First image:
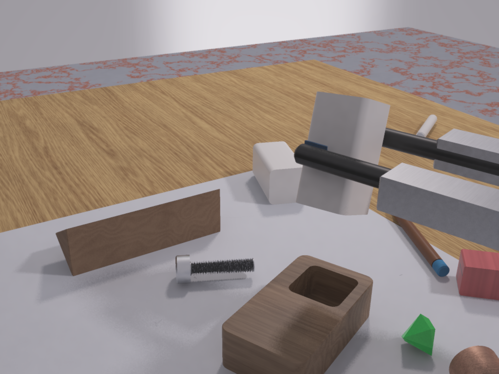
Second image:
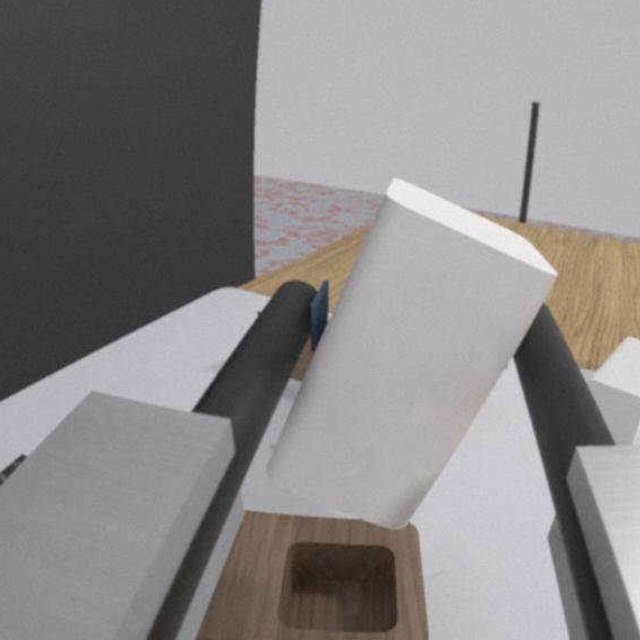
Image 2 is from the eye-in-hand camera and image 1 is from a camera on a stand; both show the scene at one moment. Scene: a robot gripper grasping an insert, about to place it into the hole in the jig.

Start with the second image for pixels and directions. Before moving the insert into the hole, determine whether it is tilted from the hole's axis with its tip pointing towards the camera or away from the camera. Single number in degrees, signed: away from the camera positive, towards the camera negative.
-1
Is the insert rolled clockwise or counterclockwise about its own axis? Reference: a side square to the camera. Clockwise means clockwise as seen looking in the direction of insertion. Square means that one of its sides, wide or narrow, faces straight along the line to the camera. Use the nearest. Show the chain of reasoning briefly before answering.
Across its tip, its midline runs from (279, 435) to (409, 487)
Square to the camera, that would run from (282, 429) to (408, 494)
So it's rolled about 9° counterclockwise
Final answer: Counterclockwise
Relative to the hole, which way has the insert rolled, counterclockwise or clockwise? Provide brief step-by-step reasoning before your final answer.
Across its tip, its midline runs from (279, 435) to (409, 487)
Matched to the hole, that would run from (278, 439) to (409, 483)
So it's rolled about 5° clockwise
Final answer: Clockwise
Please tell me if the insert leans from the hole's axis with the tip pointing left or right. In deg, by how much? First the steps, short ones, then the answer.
Tip at (345, 463)
50 mm back along its center line: (439, 278)
If it were straight, that would be at (348, 261)
The difference has a component of 92.9 px right
At about 5.17 px/mm, that's 92.9 / 5.17 = 18.0 mm
Its rear end leans asin(18.0 / 50) = 21° that way, so its tip points left
Final answer: Left, 21 deg
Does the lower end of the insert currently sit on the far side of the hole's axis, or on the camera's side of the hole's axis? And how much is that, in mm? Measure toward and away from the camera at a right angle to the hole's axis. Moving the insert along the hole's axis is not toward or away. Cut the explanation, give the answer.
Camera's side, 0.6 mm
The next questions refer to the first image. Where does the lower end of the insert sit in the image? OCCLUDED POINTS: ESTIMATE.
(331, 208)
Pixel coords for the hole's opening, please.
(323, 285)
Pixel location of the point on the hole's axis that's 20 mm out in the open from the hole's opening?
(325, 256)
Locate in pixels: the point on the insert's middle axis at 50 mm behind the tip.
(349, 121)
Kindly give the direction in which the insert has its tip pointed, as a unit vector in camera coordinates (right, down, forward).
[-0.18, 0.98, 0.11]
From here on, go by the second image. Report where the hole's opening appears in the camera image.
(339, 585)
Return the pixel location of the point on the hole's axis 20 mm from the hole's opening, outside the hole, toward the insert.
(337, 544)
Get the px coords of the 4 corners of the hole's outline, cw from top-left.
(288, 540), (394, 545), (399, 632), (275, 626)
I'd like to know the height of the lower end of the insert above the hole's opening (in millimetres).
51.6 mm
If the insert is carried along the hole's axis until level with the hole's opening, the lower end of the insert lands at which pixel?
(346, 586)
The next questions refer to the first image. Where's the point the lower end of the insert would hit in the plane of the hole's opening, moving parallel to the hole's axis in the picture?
(325, 283)
